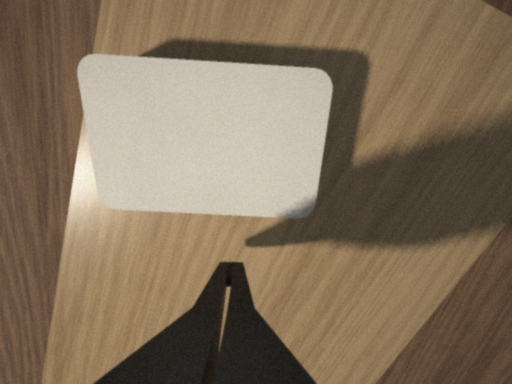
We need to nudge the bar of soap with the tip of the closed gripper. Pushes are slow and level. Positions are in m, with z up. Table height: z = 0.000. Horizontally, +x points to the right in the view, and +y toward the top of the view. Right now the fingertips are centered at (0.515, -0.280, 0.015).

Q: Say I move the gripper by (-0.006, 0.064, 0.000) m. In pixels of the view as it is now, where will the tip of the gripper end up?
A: (212, 144)

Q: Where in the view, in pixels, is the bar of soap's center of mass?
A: (212, 139)

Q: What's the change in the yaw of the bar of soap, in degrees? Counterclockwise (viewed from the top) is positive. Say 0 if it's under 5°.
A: 0

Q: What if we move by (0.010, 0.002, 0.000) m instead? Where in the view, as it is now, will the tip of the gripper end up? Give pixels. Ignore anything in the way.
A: (249, 262)

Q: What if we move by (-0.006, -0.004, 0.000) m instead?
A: (220, 270)

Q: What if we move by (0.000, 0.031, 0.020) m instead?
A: (225, 232)

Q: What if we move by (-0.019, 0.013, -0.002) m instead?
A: (193, 241)

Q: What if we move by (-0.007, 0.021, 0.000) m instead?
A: (217, 229)
